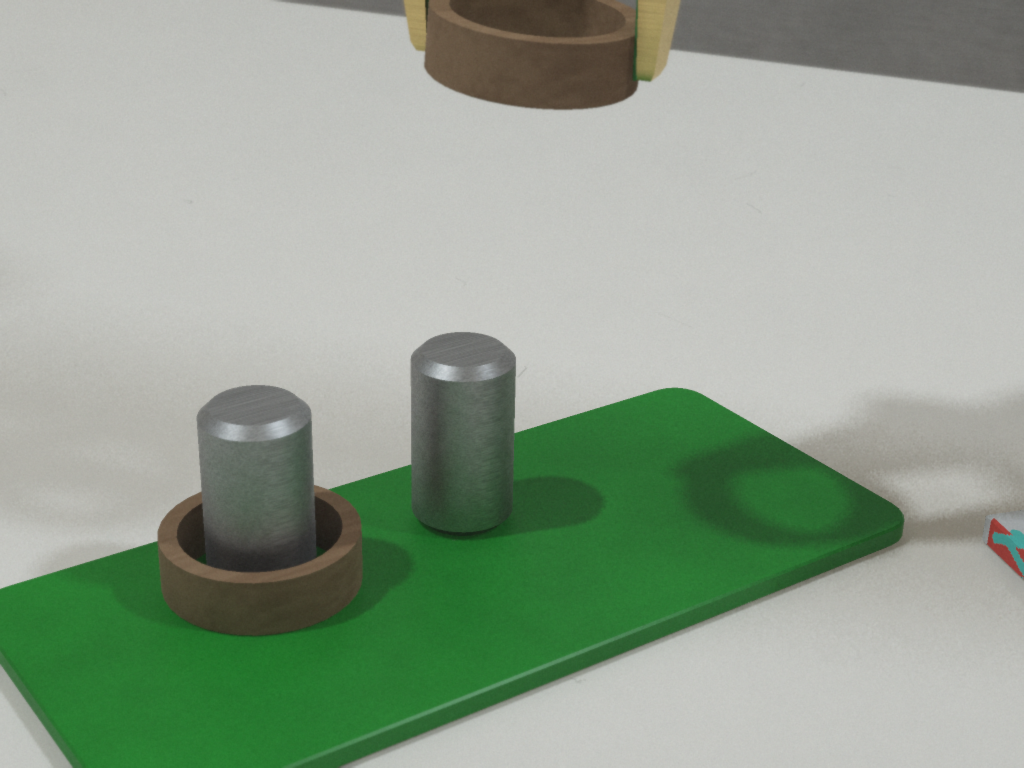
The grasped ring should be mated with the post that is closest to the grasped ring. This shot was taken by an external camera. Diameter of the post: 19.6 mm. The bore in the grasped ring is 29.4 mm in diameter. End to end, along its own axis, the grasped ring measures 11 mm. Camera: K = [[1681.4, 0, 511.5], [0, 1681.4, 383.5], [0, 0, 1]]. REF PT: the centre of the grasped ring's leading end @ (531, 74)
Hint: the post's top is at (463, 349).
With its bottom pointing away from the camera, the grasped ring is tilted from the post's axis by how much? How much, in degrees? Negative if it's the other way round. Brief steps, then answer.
If it were straight, the grasped ring would be seen about 75° from end-on
It's seen about 73° from end-on
Its upper end leans 75 - 73 = 2° closer to the camera, so its bottom points farther from the camera
Answer: 2

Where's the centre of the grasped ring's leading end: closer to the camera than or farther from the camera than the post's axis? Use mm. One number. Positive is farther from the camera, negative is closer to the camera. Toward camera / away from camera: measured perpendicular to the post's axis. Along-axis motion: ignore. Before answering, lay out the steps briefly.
Bottom at (531, 74), post at (463, 349)
Gap along the axis ≈ 54.0 mm
Pushed straight on, it lands at (523, 366)
Its miss has a component of 15.9 px closer to the camera
Scale that way ≈ 2.3 px/mm
Offset = 15.9 / 2.3 = 6.9 mm
Answer: -6.9

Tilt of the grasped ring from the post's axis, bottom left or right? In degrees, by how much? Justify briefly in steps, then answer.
Bottom at (531, 74)
10 mm back along its center line: (537, 16)
If it were straight, that would be at (532, 15)
The difference has a component of 4.6 px right
At about 6.06 px/mm, that's 4.6 / 6.06 = 0.8 mm
Its upper end leans asin(0.8 / 10) = 5° that way, so its bottom points left
Answer: left, 5°
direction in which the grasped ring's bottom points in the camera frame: [-0.10, 0.88, 0.46]
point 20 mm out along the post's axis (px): (464, 248)
